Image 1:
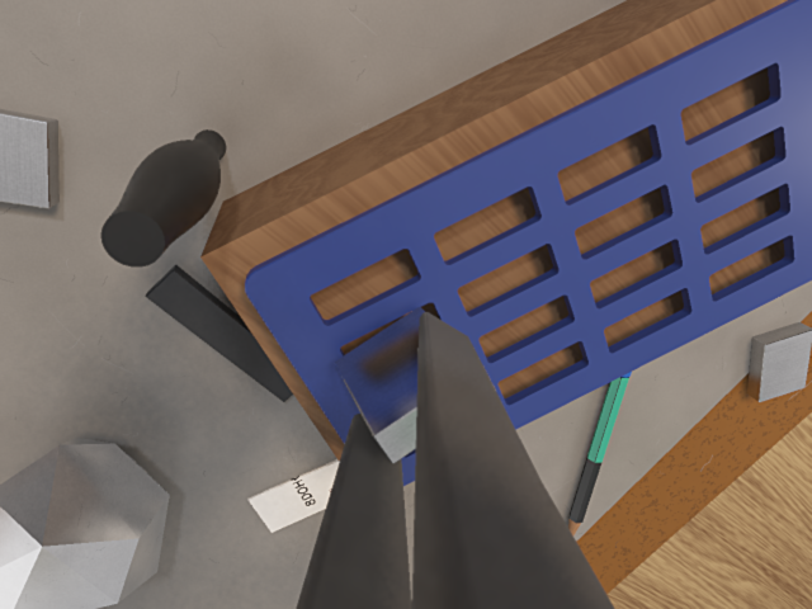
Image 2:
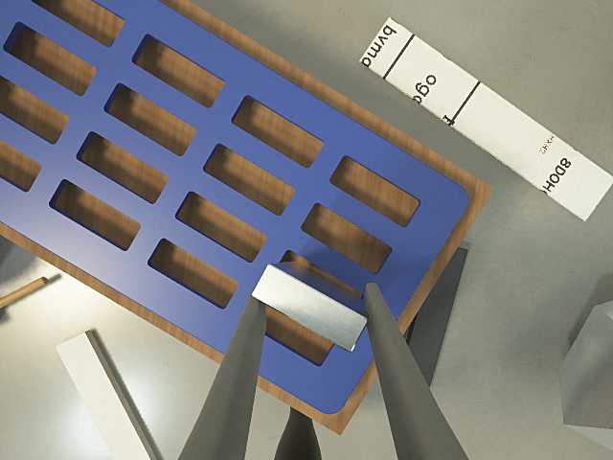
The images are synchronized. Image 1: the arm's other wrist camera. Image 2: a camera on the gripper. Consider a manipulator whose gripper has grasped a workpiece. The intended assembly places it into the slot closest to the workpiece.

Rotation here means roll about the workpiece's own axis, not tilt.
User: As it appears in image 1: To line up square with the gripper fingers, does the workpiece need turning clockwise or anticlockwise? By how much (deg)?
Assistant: Anticlockwise, 31°

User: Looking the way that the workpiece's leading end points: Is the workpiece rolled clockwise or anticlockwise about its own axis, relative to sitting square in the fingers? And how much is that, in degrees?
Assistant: Clockwise, 31°

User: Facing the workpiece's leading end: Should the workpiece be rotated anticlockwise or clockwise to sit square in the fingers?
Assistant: Clockwise

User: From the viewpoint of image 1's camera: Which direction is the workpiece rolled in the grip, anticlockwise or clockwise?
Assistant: Clockwise
